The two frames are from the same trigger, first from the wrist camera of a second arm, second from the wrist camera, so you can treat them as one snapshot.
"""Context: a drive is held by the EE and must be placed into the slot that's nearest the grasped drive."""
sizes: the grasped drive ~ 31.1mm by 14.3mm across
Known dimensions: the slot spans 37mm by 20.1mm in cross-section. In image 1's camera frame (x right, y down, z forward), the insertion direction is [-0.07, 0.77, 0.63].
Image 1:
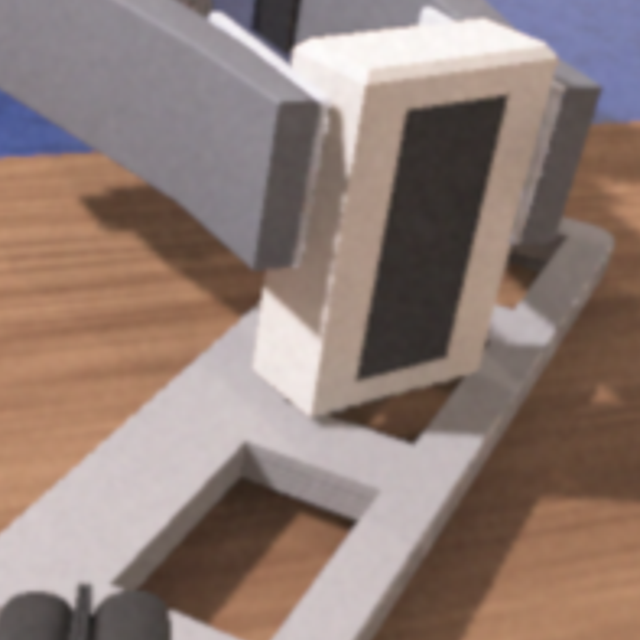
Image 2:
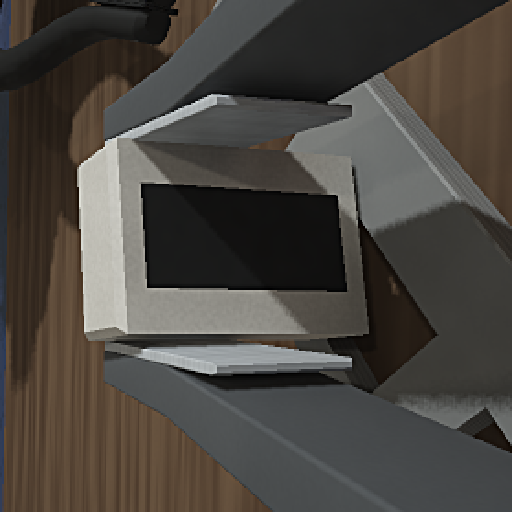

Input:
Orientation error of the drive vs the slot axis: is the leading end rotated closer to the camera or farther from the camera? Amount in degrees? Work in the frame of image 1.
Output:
0 degrees
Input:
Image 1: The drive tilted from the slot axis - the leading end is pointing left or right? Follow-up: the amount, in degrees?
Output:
Right, 1 degree
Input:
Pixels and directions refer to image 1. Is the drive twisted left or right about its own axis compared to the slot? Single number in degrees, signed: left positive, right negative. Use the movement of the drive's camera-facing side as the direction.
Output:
31
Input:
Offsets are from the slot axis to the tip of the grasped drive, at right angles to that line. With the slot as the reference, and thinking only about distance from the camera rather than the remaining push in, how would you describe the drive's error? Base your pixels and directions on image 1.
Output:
Closer to the camera than the target
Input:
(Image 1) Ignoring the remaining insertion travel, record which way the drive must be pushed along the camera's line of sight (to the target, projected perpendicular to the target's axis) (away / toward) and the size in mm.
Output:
Away, 4.8 mm
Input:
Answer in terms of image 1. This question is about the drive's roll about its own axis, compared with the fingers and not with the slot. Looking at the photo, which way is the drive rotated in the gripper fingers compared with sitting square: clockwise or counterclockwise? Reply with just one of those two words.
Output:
counterclockwise
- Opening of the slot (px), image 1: (392, 369)
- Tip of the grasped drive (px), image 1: (365, 377)
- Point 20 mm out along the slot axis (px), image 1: (421, 245)
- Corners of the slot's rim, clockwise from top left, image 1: (374, 304), (491, 340), (414, 446), (283, 400)
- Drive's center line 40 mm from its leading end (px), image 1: (417, 105)
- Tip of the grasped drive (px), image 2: (335, 251)
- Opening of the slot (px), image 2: (344, 283)
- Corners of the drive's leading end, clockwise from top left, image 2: (306, 184), (352, 166), (368, 326), (320, 332)
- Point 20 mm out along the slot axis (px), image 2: (248, 283)
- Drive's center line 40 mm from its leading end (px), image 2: (138, 244)
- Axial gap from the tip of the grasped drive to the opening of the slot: 0.4 mm
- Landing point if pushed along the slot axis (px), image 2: (337, 251)
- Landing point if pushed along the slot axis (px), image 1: (364, 379)
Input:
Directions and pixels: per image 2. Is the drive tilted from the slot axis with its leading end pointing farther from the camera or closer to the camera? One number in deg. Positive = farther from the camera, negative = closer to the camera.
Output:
1
